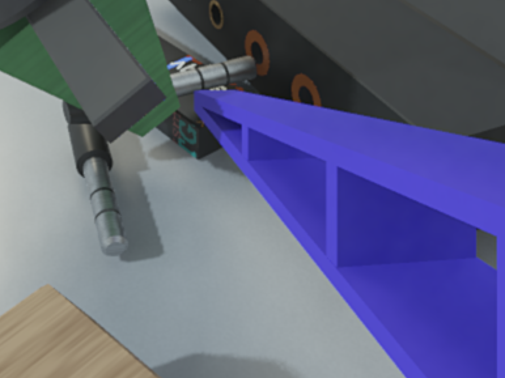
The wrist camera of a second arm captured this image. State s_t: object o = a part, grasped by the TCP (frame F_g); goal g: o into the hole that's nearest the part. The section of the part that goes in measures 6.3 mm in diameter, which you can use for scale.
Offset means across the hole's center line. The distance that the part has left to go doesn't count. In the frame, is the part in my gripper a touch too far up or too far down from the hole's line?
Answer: down
